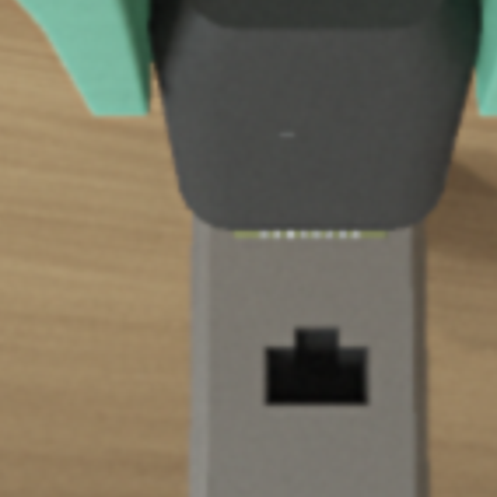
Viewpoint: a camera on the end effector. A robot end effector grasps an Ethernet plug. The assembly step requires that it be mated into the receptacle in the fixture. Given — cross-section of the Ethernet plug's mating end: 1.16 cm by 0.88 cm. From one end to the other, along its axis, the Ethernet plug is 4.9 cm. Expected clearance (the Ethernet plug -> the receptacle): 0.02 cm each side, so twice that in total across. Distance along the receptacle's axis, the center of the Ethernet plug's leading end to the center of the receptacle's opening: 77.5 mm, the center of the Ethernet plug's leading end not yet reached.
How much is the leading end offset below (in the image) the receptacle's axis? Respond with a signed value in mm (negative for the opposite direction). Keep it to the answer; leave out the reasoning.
1
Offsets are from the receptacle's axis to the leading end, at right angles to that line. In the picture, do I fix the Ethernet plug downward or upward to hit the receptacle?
Fix it upward in the picture.
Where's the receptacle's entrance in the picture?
(316, 376)
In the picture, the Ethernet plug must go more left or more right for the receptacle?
More right
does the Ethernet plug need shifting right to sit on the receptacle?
yes
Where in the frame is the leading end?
(309, 197)
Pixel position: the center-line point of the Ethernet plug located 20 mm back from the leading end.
(311, 113)
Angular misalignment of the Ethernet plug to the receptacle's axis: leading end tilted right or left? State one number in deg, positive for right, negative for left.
0
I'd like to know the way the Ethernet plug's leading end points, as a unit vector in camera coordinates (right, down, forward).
[0.01, 0.21, 0.98]
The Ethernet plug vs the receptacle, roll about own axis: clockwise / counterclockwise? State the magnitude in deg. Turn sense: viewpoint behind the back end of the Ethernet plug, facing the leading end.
0 deg
